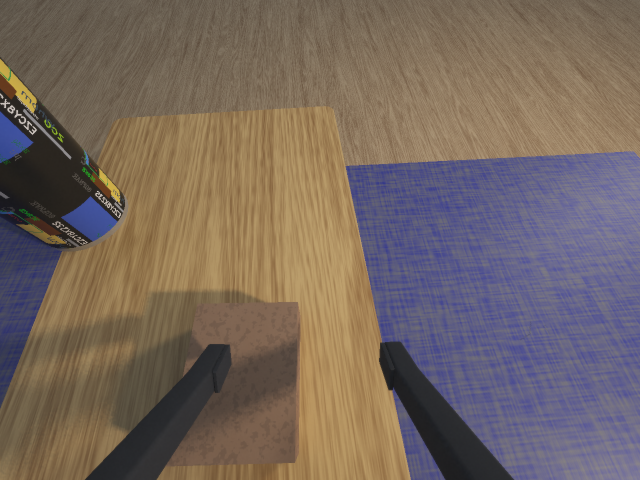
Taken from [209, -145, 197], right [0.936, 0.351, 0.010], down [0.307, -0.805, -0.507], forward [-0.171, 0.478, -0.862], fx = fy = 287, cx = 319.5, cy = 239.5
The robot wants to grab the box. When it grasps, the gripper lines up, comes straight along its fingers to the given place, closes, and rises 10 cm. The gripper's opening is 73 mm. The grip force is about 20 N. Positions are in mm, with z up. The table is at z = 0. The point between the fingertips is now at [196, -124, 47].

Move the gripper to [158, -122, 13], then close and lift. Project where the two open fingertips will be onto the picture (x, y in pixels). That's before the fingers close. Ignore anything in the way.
[193, 335] and [311, 334]

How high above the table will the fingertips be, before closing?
13 mm

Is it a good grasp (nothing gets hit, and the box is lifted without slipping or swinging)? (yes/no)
yes

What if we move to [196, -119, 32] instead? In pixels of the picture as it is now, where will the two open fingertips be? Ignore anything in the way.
[243, 348] and [376, 347]

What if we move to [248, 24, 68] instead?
[410, 149] and [522, 149]
